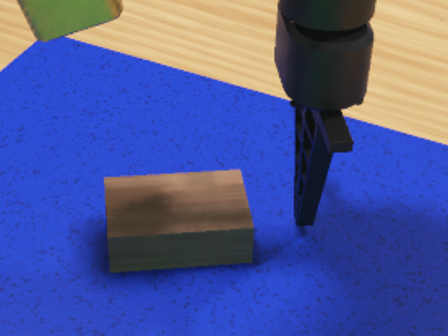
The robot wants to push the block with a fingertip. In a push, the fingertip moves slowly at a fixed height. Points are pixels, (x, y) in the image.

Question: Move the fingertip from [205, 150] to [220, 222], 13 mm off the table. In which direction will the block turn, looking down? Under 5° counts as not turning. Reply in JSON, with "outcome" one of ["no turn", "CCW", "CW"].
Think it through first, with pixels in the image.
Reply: In the image, it goes mostly down.
The center of mass is at [177, 219].
The push's line passes right of the center of mass.
Pushing down, right of the center of mass, turns it clockwise.
Answer: {"outcome": "CW"}
